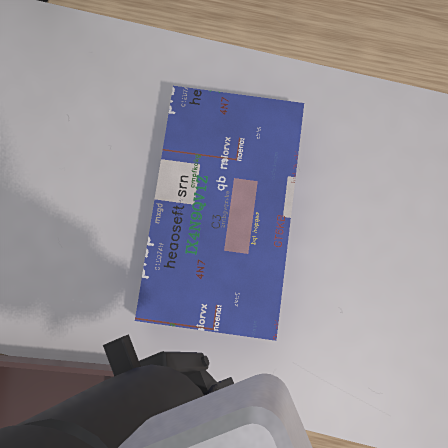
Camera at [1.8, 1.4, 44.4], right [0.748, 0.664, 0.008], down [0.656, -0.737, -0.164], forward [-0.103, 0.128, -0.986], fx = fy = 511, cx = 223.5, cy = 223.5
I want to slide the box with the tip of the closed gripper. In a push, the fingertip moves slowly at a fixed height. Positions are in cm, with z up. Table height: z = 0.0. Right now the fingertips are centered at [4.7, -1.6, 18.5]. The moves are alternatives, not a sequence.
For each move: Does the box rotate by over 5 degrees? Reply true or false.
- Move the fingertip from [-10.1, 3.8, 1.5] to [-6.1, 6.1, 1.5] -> false
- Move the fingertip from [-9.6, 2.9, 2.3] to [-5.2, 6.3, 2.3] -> false
